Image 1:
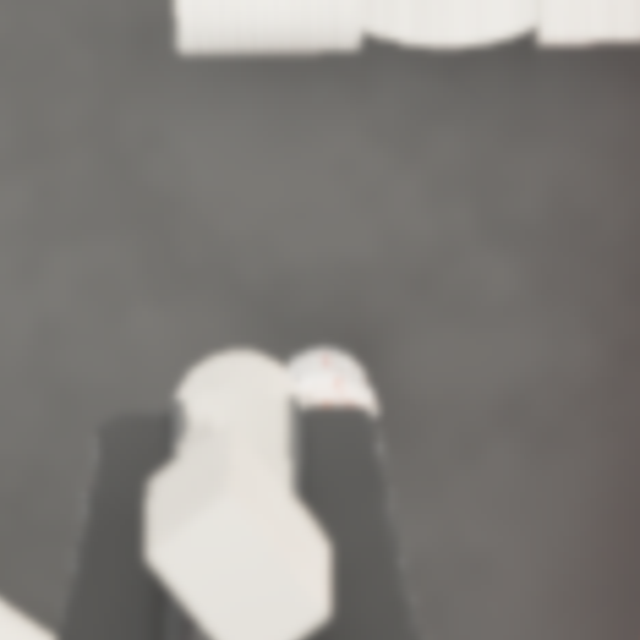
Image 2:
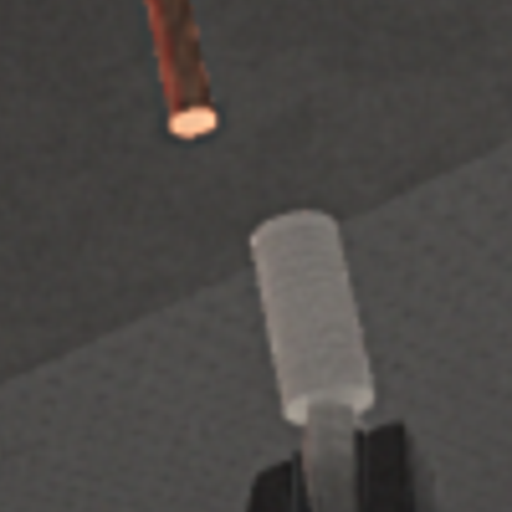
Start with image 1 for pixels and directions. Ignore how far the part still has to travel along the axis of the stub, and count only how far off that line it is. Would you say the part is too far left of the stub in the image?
Yes
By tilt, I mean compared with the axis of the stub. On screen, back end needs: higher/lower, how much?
Higher, 2.8°
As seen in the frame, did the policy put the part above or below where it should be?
Above
